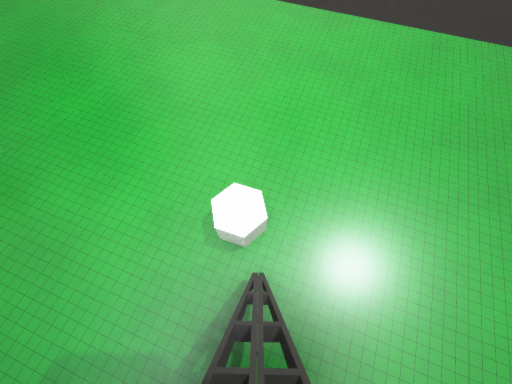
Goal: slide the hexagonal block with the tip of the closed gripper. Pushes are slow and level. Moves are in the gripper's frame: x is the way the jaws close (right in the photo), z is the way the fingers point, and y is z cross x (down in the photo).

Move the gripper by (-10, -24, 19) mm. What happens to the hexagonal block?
It slides along with almost no turn.
